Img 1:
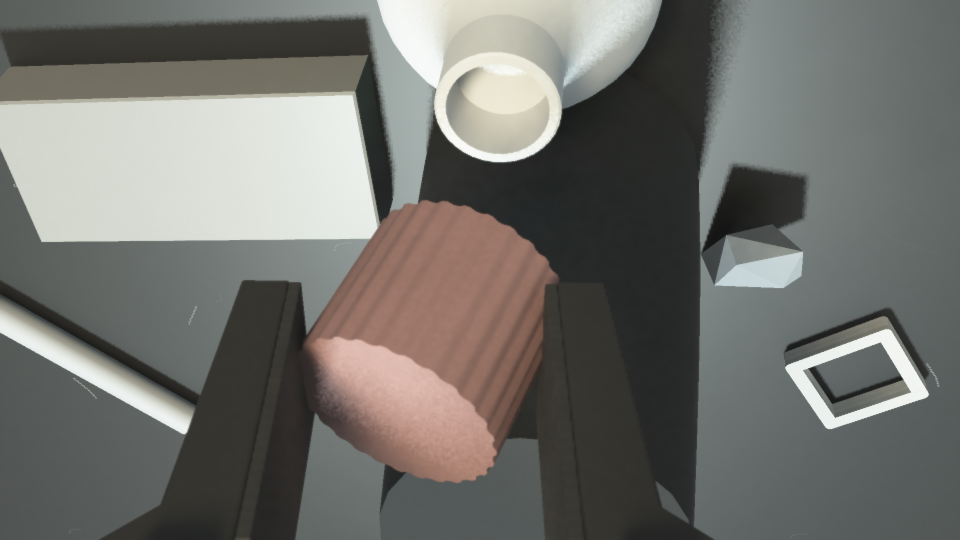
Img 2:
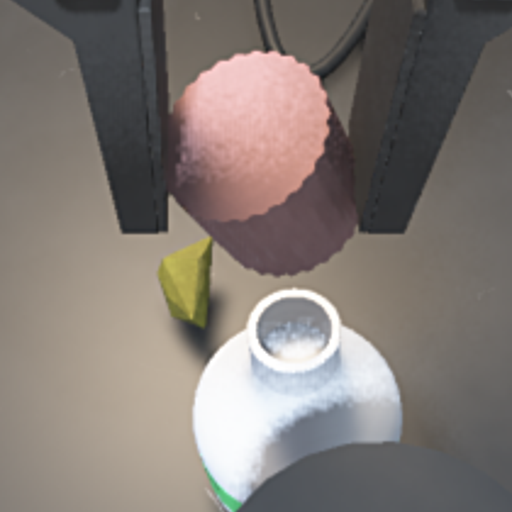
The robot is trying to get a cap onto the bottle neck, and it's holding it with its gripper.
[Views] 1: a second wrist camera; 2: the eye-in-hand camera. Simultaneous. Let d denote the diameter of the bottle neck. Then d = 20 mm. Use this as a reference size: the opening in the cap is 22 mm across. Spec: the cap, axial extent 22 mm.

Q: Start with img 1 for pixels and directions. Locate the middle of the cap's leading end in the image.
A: x=469, y=277
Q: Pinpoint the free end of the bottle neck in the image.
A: x=497, y=110
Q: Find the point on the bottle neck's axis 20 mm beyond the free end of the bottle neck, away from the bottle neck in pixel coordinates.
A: x=485, y=185
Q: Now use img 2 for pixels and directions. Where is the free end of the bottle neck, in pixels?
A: x=293, y=329
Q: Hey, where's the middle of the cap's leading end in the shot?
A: x=289, y=202
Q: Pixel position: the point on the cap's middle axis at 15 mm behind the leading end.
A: x=258, y=159
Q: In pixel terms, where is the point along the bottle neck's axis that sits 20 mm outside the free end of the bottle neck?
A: x=292, y=278
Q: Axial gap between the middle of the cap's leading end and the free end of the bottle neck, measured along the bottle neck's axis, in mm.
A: 42 mm
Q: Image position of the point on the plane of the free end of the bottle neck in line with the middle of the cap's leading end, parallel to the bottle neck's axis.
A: x=293, y=324
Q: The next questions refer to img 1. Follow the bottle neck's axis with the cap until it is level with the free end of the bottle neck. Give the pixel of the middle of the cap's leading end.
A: x=497, y=103
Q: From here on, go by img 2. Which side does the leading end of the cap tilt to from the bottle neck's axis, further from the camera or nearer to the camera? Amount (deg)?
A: 10° further
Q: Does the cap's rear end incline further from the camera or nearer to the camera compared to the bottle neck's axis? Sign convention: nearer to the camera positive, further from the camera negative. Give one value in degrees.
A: +10
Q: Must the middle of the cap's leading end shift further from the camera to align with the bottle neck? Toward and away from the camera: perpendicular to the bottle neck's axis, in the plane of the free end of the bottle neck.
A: No
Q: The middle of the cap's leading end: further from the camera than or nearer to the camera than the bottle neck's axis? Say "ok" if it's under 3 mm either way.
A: ok
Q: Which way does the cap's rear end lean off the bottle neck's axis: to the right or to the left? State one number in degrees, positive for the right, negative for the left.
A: -18
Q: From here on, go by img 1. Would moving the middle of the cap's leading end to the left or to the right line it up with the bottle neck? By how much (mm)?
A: 0 mm
